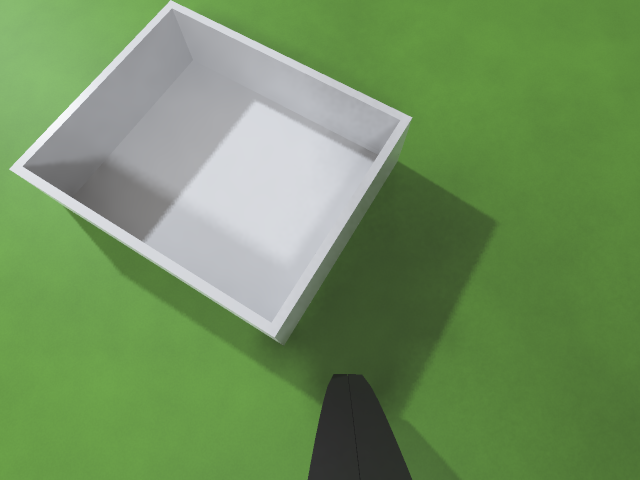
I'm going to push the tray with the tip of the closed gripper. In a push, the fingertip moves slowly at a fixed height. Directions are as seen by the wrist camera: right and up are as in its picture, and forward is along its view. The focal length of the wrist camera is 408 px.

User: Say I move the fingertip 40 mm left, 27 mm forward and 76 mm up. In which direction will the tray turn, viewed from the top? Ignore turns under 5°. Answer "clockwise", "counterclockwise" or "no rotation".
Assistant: no rotation
